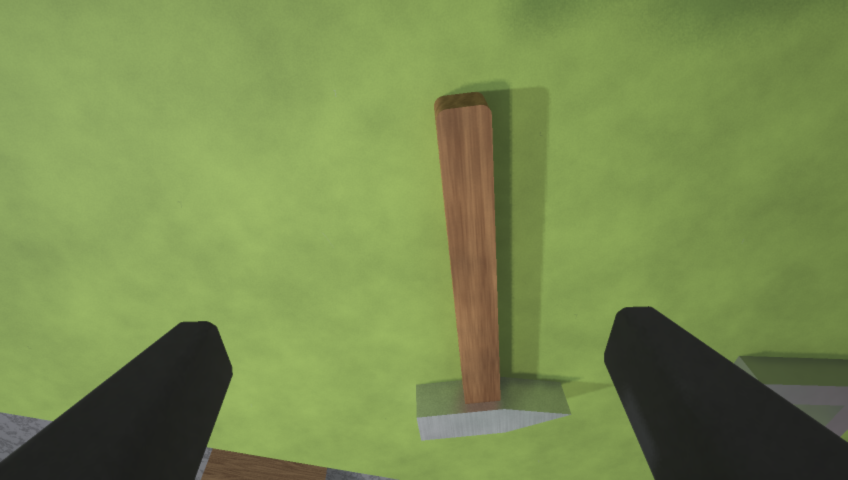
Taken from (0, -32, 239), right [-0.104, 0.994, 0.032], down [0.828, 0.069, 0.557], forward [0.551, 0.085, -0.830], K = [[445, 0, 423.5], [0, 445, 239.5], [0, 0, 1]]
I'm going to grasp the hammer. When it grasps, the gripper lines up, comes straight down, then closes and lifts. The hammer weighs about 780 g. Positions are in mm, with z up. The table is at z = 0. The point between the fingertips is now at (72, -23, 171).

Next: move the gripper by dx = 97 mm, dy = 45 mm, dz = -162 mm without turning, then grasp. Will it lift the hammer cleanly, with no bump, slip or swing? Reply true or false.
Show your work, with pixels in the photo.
Open fingertips: (403, 266) and (532, 262)
Their height above the table: 9 mm
Way in: clear.
The fingers overlap it by 14 mm from their tips.
Width at the pads: 29 mm
Once gripped, the pads press on it about 5° from head-on.
Weight: about 780 g
Center of mass: (476, 394), 125 mm horizontally from the middle of where it's gripped
That's more twist than the pads can resist.
Answer: false

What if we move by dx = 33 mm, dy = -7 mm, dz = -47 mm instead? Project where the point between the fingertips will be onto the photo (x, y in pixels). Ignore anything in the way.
(386, 305)

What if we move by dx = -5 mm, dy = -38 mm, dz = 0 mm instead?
(238, 315)
